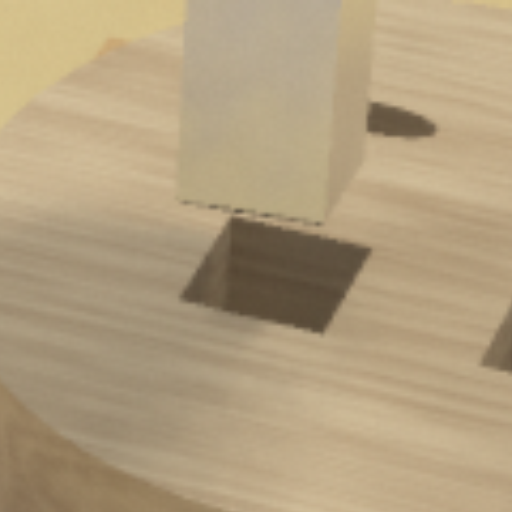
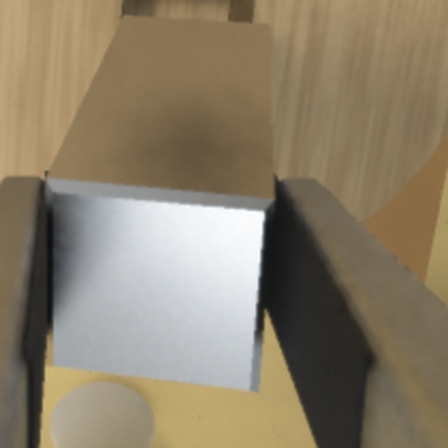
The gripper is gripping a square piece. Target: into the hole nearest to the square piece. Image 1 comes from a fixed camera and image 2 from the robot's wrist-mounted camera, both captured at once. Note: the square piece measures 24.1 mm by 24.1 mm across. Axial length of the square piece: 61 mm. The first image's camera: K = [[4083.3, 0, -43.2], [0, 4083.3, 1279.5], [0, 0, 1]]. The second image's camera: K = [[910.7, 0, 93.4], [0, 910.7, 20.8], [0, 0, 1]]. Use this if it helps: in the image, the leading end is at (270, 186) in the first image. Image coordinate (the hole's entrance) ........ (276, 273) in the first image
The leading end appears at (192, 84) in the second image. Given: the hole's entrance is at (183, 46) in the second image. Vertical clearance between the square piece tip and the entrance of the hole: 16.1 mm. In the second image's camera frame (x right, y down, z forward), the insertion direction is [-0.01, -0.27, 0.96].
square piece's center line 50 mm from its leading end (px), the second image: (163, 237)
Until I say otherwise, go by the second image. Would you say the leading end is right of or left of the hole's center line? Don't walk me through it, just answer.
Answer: left
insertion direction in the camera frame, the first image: [0.01, 0.65, 0.76]
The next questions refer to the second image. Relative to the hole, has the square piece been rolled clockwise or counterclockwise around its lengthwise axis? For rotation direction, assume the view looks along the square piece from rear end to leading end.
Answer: counterclockwise
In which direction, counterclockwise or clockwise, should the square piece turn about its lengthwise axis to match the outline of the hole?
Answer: clockwise
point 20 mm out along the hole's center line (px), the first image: (282, 168)
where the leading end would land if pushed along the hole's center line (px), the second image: (183, 55)
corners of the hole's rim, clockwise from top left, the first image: (231, 215), (373, 248), (323, 334), (178, 299)
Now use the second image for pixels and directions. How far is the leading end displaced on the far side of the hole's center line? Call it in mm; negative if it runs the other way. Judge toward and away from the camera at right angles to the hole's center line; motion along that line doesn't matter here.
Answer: +1.7
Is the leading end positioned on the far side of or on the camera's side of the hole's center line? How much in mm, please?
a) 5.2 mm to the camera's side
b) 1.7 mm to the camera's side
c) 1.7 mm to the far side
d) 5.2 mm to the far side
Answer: c
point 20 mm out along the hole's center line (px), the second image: (196, 82)
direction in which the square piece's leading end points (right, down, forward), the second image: [0.17, -0.30, 0.94]
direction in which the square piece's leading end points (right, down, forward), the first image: [-0.01, 0.77, 0.63]
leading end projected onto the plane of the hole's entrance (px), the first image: (265, 271)
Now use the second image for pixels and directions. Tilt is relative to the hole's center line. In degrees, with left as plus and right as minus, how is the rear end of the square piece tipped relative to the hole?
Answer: +10°
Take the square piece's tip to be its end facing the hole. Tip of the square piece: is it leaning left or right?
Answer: Right.
